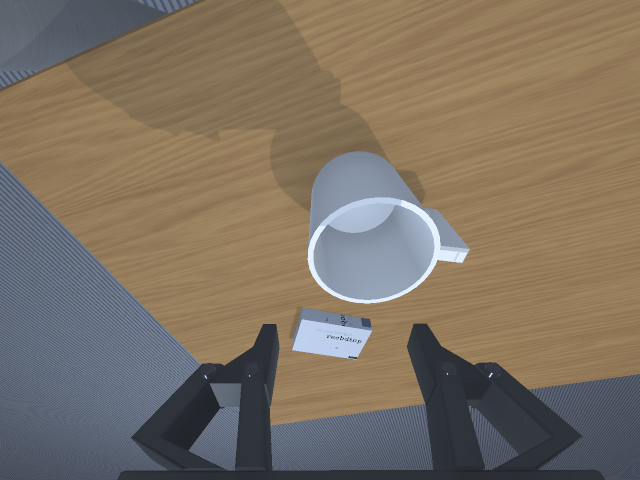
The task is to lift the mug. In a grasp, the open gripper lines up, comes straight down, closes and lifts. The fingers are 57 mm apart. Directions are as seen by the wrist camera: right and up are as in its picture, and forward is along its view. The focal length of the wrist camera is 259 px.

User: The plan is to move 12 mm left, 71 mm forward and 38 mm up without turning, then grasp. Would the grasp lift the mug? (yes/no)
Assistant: yes
